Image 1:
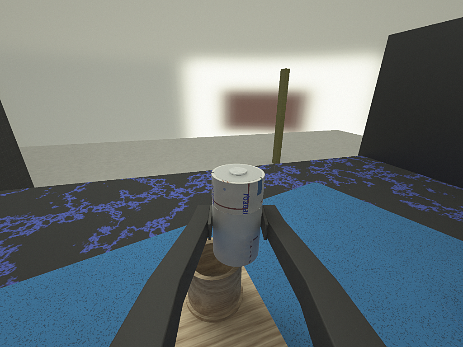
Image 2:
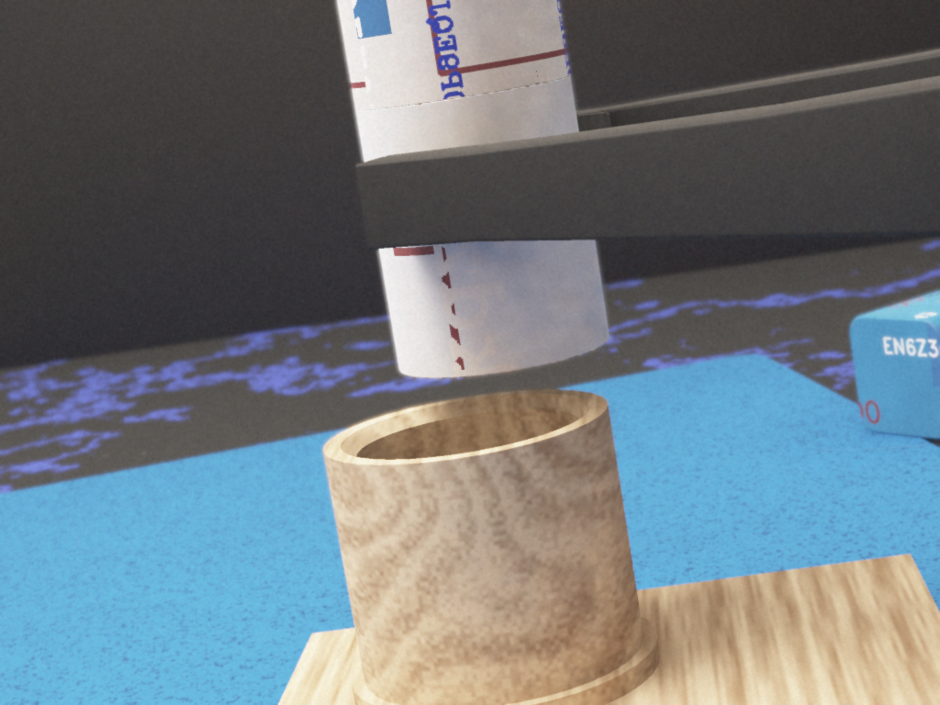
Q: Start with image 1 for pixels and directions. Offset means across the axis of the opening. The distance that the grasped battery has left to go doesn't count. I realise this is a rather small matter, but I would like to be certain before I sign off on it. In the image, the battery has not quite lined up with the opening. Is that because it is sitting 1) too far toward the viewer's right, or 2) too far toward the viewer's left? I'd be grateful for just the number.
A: 1
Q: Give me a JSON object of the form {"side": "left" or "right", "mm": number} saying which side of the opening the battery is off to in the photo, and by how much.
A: {"side": "right", "mm": 16.3}
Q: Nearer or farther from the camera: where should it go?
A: farther
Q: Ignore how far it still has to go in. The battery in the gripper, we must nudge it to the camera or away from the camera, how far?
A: Away from the camera, 0.9 mm.
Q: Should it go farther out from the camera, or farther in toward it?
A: Farther out from the camera, 0.9 mm.
